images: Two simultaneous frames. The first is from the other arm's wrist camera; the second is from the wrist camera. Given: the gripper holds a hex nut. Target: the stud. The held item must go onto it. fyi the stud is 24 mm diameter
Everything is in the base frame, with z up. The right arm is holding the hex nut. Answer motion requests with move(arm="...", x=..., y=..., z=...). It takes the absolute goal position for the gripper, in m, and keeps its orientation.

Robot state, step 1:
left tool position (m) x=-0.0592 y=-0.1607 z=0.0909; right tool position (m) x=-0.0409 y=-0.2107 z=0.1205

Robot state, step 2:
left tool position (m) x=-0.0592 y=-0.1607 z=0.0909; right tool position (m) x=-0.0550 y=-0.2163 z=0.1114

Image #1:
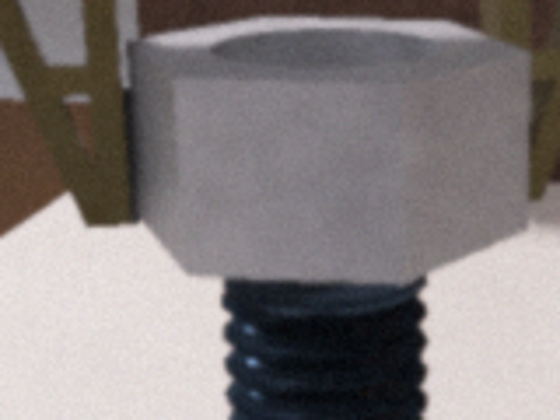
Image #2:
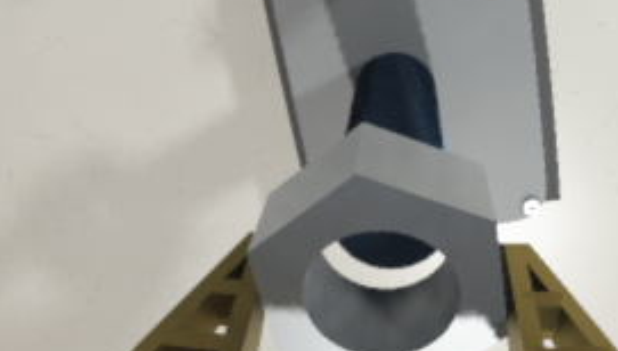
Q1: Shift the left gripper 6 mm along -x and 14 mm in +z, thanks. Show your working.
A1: Now at x=-0.0592 y=-0.1607 z=0.0909
Move by x=-0.0060 y=0.0000 z=0.0140
x: -0.0592 - 0.0060 = -0.0652
y: -0.1607 + 0.0000 = -0.1607
z: 0.0909 + 0.0140 = 0.1049
Final answer: move(arm="left", x=-0.0652, y=-0.1607, z=0.1049)
